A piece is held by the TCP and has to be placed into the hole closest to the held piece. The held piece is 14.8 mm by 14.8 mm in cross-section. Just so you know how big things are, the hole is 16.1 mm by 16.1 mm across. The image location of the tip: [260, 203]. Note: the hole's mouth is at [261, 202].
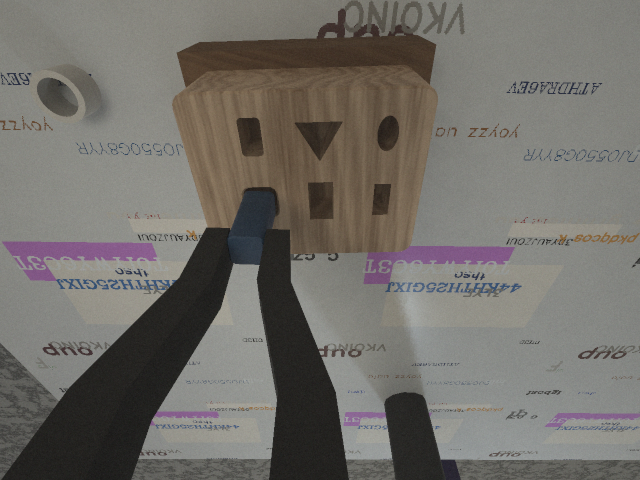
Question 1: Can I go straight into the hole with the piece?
No. Turn the piece 4° counterclockwise, as seen from its back end. Then guide it straight in.

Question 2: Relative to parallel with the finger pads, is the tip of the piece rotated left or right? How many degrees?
1° right
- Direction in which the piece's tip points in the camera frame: [0.01, -0.62, 0.79]
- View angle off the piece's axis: 33°
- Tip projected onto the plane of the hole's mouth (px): [260, 202]
